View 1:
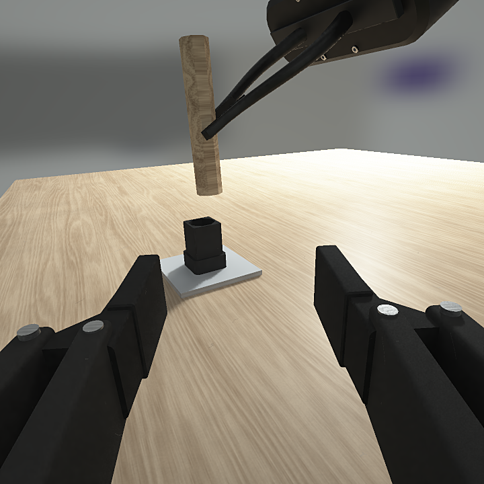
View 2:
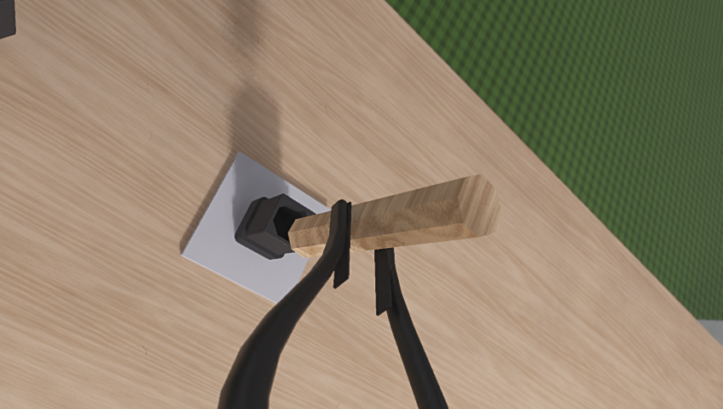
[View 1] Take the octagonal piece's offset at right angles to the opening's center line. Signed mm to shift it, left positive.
7.1 mm

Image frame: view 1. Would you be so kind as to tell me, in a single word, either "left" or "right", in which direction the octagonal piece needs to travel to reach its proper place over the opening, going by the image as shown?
left

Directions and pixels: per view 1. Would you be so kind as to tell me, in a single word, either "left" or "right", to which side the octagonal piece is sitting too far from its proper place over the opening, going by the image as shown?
right

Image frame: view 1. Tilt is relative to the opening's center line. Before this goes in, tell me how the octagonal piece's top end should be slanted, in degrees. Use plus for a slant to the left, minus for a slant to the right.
-2°

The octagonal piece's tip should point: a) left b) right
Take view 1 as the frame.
a

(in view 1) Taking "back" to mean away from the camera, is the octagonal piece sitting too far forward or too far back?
too far back

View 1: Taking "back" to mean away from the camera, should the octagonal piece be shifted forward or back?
forward

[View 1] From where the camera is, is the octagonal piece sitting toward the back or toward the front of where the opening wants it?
back
